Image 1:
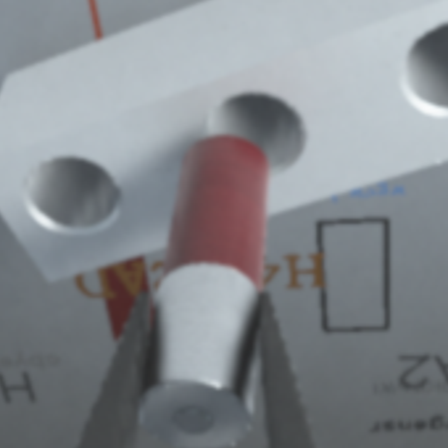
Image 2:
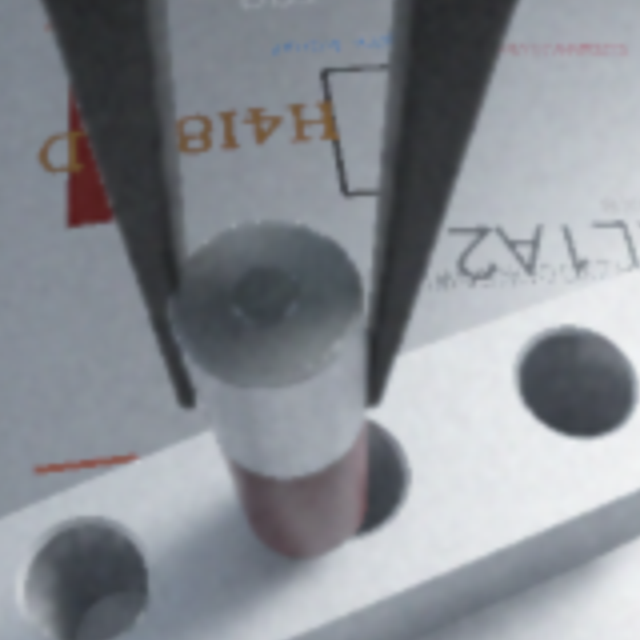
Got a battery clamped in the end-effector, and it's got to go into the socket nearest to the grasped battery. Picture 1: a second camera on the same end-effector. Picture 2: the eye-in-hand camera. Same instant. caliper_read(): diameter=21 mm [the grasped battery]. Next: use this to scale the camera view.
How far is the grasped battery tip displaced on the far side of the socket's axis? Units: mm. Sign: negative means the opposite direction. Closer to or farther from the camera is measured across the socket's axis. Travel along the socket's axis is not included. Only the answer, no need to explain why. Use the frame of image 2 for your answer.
-6.4

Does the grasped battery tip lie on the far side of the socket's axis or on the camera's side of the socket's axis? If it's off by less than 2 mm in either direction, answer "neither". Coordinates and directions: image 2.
camera's side

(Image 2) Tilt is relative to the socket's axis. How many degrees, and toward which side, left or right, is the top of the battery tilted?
2 degrees, left

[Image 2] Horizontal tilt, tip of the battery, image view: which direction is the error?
Right

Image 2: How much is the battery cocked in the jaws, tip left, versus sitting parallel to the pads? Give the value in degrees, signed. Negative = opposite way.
-5

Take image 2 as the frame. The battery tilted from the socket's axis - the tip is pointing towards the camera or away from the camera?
away

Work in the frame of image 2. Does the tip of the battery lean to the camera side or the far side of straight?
It leans to the far side, by 4°.
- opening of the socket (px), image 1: [253, 136]
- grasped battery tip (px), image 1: [226, 168]
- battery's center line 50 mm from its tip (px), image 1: [204, 332]
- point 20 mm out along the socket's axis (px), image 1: [251, 187]
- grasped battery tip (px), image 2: [304, 499]
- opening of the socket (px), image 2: [340, 475]
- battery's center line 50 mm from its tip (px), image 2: [281, 376]
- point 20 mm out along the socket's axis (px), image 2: [342, 425]
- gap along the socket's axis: 4.5 mm
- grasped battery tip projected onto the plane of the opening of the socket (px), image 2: [305, 509]
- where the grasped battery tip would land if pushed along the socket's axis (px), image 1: [226, 157]
